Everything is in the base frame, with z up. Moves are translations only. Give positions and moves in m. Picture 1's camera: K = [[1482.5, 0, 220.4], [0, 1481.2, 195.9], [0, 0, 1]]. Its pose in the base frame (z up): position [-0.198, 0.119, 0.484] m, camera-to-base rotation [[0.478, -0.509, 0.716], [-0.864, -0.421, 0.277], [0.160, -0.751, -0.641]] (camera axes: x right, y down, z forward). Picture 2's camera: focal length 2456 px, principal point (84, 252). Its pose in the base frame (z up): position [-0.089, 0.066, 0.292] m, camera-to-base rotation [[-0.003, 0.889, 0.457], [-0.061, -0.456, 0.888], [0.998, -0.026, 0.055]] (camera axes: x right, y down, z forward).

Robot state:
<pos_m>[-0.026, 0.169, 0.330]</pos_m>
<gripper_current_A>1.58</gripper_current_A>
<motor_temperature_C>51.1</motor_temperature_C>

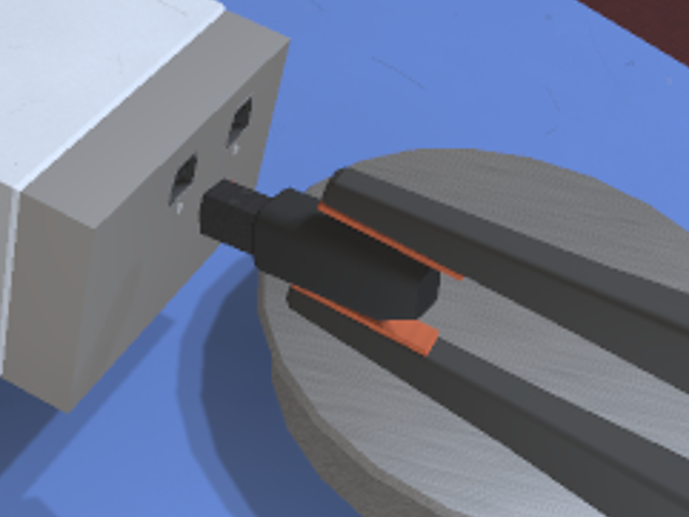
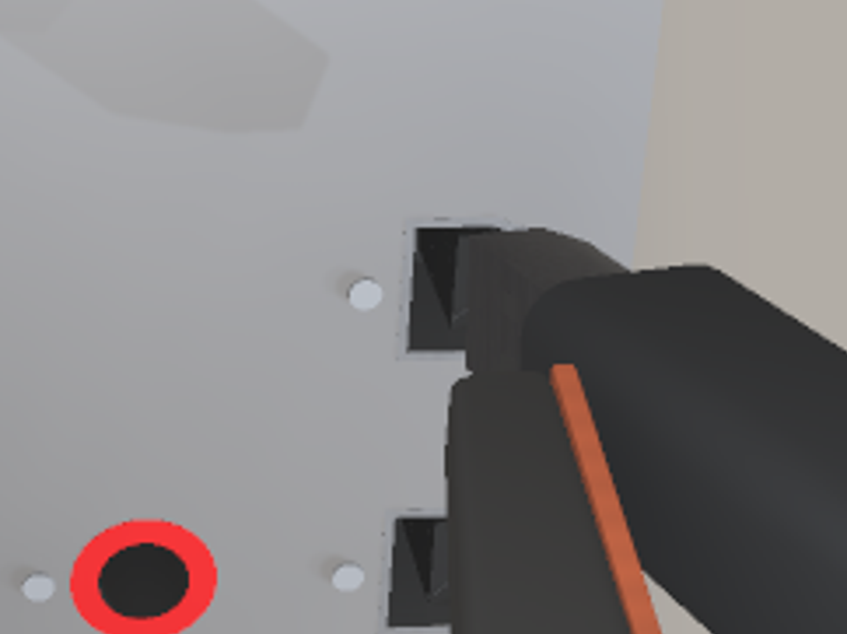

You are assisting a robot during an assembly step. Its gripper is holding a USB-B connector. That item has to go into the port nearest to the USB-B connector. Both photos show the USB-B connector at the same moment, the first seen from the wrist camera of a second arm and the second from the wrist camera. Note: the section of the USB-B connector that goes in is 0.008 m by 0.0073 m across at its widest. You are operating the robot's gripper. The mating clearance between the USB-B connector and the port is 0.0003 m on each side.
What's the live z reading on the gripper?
0.330

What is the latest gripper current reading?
1.58 A

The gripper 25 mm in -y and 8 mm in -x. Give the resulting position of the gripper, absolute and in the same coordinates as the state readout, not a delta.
[-0.034, 0.144, 0.330]
